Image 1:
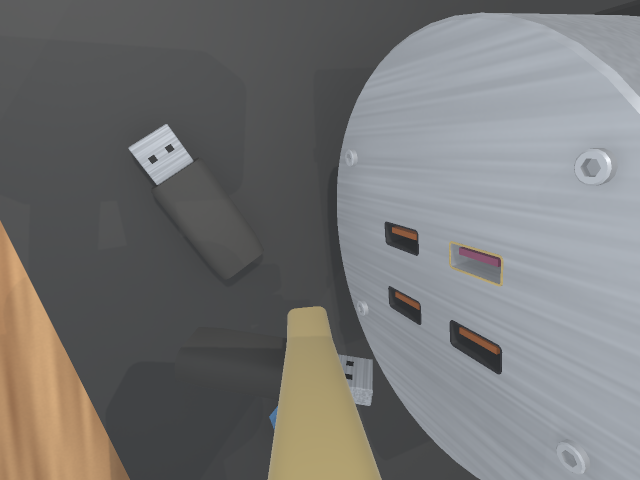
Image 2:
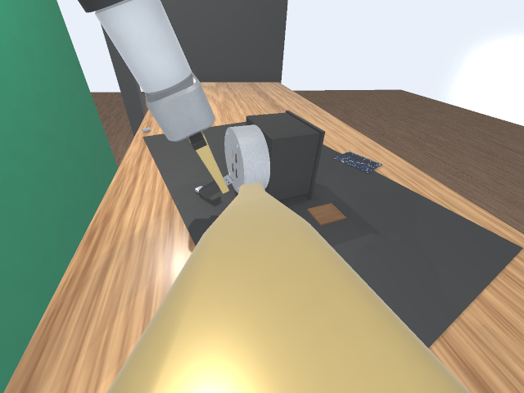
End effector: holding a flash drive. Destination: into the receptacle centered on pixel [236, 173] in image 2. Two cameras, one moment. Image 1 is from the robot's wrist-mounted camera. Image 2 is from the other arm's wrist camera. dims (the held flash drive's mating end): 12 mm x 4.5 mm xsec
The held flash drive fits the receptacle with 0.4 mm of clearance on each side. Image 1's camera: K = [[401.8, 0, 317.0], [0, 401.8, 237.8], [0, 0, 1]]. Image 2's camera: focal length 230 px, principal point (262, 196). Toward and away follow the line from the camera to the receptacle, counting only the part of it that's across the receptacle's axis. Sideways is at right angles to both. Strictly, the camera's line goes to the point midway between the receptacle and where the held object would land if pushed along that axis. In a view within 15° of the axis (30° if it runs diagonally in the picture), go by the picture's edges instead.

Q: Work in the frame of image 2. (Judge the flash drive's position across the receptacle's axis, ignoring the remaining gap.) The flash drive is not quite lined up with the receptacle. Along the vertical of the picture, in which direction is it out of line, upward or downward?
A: Downward
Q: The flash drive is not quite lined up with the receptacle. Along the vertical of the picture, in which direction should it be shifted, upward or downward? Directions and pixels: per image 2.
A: Upward
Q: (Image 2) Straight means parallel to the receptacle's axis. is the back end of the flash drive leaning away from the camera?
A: yes
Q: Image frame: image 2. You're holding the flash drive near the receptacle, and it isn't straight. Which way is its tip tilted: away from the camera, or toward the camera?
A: toward
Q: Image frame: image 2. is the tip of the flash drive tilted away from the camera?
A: no
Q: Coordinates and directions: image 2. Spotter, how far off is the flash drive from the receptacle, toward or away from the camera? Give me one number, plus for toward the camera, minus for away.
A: +14.9 mm
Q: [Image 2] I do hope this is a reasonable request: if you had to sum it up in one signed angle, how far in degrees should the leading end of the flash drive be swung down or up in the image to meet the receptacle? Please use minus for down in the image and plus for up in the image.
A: -19°
